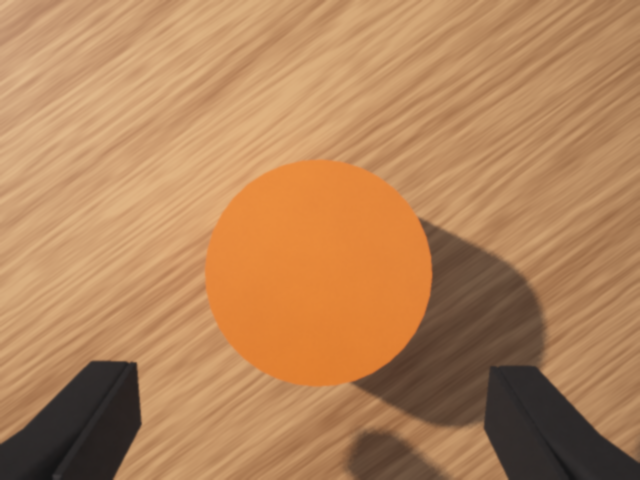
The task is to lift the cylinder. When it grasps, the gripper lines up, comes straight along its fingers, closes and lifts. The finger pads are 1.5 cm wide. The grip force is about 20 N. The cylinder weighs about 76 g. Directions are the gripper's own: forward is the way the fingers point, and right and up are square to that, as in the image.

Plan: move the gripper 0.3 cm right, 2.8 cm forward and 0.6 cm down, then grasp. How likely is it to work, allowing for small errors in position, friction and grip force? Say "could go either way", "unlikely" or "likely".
unlikely

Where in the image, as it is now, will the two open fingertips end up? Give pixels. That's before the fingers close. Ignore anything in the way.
(186, 356) and (463, 360)

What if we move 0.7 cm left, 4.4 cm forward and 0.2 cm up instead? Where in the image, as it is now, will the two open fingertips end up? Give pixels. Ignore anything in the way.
(163, 304) and (417, 307)

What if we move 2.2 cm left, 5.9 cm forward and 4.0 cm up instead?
(116, 161) and (364, 165)

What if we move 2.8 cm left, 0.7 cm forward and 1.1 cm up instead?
(16, 325) and (351, 330)

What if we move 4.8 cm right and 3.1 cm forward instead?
(364, 332) and (637, 335)
